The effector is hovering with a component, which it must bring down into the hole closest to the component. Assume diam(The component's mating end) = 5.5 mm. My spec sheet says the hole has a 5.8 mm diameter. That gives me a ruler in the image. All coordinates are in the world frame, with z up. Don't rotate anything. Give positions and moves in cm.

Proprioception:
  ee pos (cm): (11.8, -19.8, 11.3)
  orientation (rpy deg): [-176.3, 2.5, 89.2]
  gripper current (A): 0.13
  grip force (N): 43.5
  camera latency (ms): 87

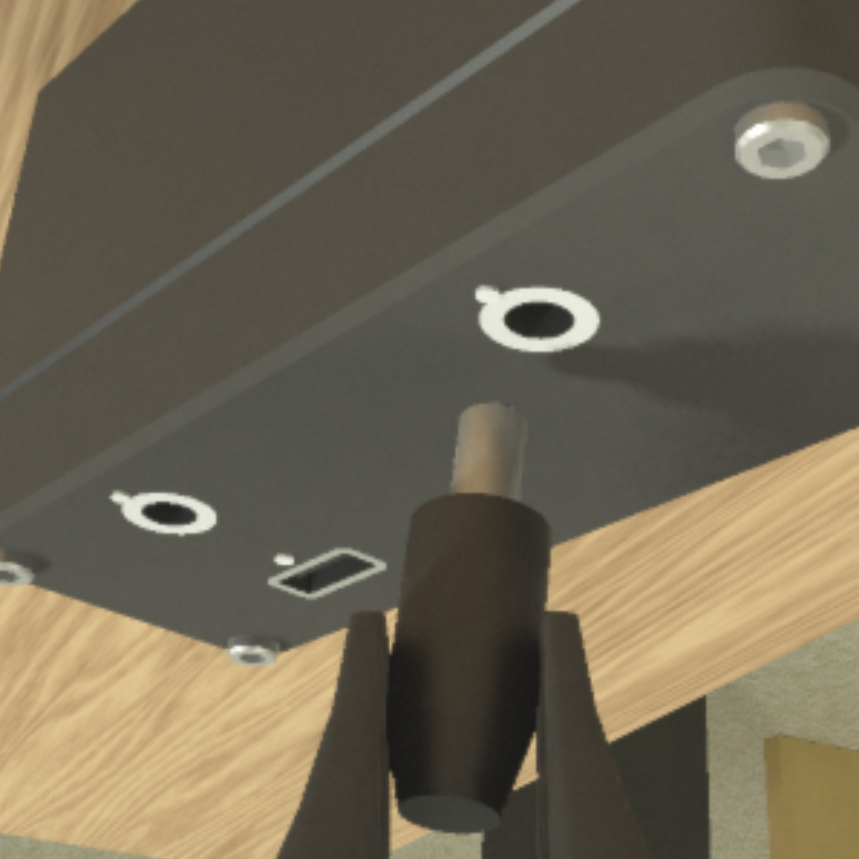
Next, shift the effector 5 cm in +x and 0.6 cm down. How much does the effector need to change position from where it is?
(5.0, 0.0, -0.6)
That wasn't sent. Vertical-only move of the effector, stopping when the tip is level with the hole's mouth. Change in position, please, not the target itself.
(0.0, 0.0, -0.6)
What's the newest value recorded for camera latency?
87 ms
